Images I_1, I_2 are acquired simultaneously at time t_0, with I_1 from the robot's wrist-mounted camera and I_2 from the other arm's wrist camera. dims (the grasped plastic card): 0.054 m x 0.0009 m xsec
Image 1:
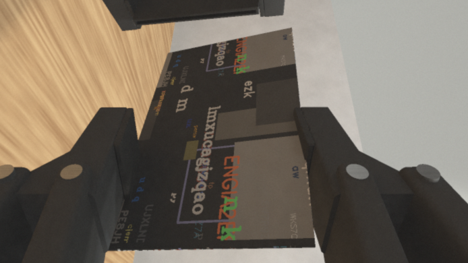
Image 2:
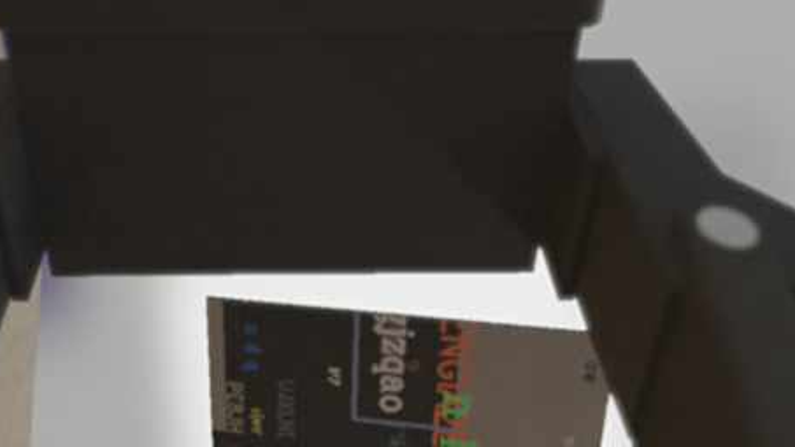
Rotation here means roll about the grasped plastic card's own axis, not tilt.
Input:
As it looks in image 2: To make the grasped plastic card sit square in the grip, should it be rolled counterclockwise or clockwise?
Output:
Counterclockwise
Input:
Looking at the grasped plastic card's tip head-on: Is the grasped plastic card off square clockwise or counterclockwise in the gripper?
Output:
Clockwise
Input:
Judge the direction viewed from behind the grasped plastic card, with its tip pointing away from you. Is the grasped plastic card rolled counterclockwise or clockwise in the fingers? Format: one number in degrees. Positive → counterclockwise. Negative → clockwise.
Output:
18
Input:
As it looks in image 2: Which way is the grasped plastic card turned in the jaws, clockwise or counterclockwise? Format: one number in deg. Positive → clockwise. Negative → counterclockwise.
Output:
18
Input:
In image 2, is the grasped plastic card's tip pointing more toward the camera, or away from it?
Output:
Toward
